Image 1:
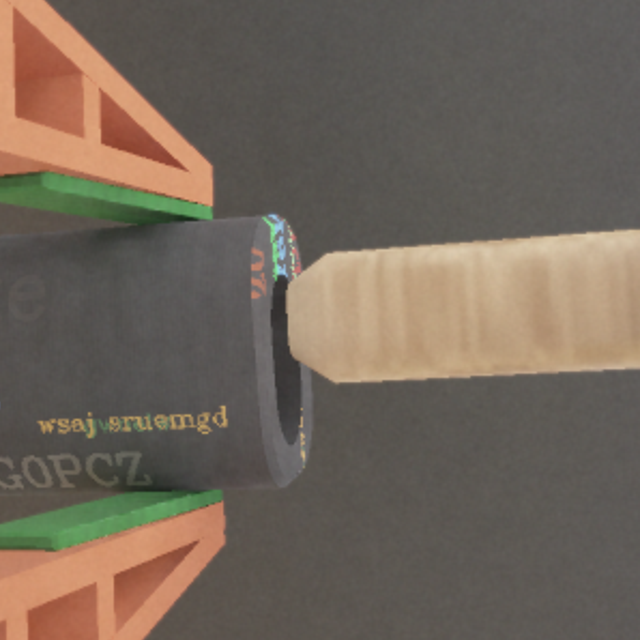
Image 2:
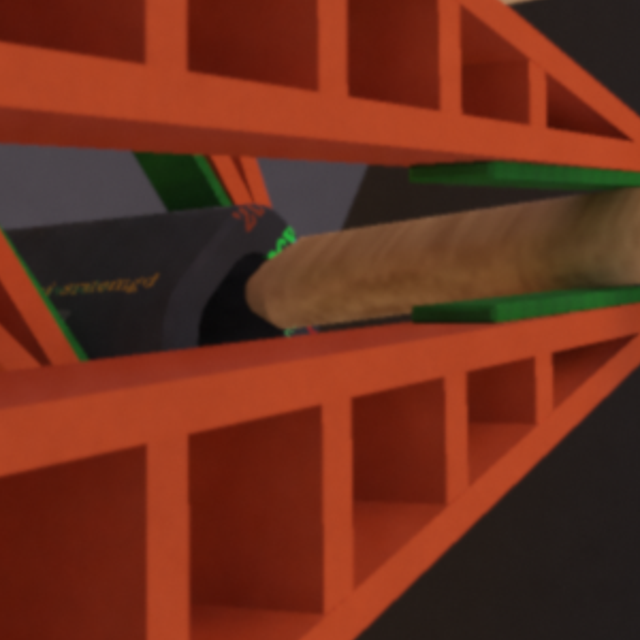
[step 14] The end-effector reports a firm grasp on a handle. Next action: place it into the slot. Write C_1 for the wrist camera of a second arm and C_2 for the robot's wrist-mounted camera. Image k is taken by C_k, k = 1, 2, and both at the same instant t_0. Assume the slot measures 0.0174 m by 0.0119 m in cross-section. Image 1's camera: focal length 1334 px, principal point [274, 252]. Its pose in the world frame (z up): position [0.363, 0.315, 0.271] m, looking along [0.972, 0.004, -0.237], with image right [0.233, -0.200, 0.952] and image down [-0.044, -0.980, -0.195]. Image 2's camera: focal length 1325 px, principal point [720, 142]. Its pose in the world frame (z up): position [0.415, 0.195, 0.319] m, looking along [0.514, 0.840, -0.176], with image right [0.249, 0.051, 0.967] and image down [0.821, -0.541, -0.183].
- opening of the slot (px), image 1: [287, 359]
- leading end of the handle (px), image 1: [293, 320]
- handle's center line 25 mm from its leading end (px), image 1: [549, 304]
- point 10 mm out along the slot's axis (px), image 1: [385, 354]
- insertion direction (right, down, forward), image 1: [-0.97, 0.07, 0.23]
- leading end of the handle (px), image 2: [266, 286]
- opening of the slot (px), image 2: [245, 321]
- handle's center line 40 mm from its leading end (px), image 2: [591, 240]
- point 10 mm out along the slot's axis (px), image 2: [324, 315]
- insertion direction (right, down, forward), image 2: [-0.96, 0.10, 0.28]
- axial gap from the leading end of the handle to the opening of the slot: 1.3 mm
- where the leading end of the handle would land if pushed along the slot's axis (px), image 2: [256, 286]
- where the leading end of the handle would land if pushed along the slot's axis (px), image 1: [280, 320]

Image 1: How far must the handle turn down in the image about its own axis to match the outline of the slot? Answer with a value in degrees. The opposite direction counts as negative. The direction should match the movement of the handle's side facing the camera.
8

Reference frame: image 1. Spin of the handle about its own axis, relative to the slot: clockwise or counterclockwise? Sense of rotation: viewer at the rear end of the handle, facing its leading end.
clockwise

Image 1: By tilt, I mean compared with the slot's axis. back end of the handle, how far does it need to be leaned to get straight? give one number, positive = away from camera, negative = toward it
+3°

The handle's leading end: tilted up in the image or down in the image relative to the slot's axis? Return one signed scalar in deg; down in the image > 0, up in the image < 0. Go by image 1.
0

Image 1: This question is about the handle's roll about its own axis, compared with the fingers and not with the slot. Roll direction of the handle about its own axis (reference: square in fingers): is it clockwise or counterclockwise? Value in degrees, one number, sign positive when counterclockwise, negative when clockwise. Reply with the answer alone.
30

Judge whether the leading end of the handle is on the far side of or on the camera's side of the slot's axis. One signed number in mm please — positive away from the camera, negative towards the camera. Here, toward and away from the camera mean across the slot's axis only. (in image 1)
-2.0

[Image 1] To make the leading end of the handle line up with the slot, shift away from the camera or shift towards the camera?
away
